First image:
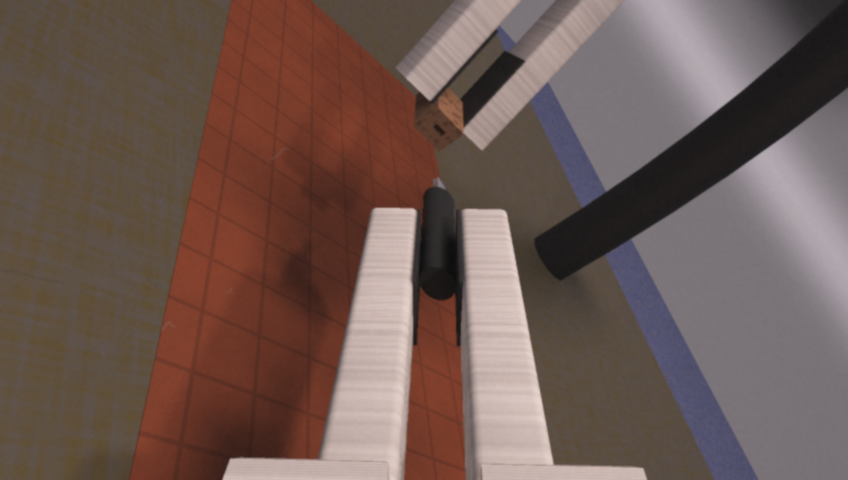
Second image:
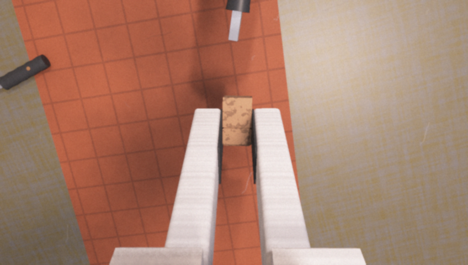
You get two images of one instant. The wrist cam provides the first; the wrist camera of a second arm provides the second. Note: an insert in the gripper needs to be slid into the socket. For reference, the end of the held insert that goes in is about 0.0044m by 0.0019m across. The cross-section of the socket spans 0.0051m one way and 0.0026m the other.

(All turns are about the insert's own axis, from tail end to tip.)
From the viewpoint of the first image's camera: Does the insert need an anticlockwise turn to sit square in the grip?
no
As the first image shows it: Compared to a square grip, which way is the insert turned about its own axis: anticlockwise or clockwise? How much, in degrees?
31 deg anticlockwise
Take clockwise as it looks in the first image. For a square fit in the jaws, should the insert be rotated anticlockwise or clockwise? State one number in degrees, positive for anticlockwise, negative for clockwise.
-31
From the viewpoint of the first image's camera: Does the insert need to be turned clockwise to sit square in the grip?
yes
